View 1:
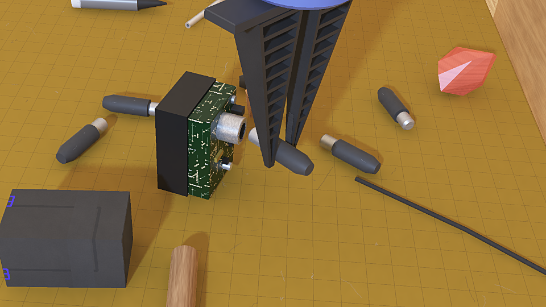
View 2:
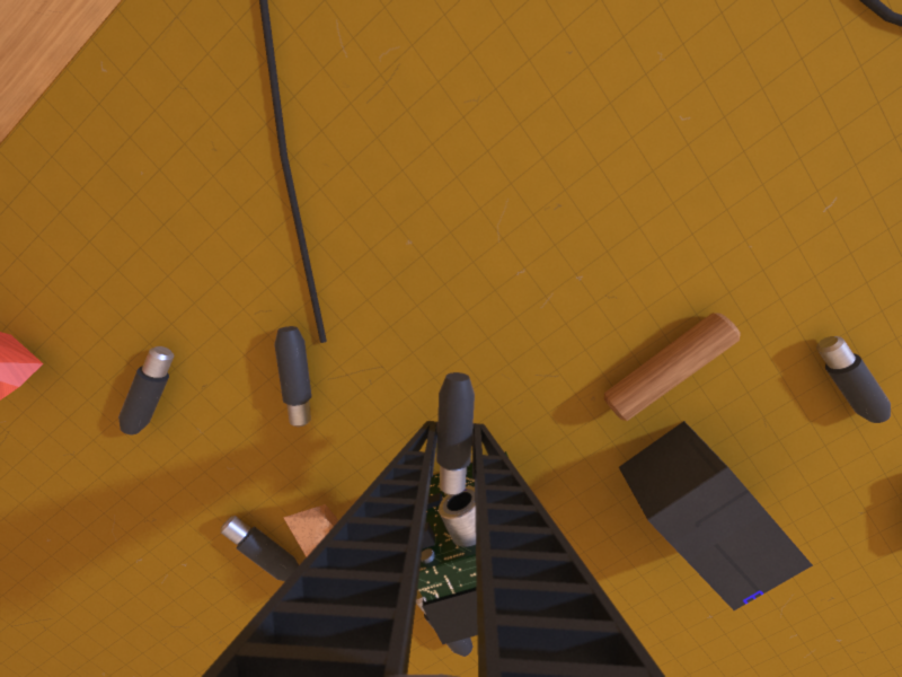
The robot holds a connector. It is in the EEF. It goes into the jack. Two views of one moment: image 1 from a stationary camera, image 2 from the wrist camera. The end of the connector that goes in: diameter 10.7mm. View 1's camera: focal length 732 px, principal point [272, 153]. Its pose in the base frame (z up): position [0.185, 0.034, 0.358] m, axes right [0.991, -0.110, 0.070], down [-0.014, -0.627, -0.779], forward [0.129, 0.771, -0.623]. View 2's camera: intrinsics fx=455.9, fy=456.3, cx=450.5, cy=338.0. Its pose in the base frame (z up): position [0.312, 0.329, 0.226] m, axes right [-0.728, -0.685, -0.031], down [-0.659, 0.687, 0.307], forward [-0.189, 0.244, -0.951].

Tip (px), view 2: [452, 489]
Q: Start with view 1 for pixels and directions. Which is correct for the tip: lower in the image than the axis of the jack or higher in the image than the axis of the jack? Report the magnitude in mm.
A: Higher, 0.4 mm
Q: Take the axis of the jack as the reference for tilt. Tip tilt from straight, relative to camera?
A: 19° away from the camera.
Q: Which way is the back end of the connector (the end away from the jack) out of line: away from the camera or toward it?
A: Toward it
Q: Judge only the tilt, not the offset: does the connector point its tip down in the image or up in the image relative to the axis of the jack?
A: Up
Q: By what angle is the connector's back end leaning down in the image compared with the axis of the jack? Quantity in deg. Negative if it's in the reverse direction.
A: 15
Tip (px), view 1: [252, 132]
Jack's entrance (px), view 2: [459, 501]
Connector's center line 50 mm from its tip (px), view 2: [457, 377]
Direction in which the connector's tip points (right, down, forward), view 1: [-0.73, -0.47, 0.49]
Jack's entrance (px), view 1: [242, 131]
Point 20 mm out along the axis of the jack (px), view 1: [270, 138]
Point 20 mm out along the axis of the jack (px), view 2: [441, 462]
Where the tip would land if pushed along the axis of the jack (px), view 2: [457, 501]
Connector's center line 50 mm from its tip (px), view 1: [309, 169]
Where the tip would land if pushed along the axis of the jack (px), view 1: [242, 130]
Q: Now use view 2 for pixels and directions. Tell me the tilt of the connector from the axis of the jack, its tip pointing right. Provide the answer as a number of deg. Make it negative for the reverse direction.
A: -23
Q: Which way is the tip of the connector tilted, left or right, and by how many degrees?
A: Left, 23 degrees
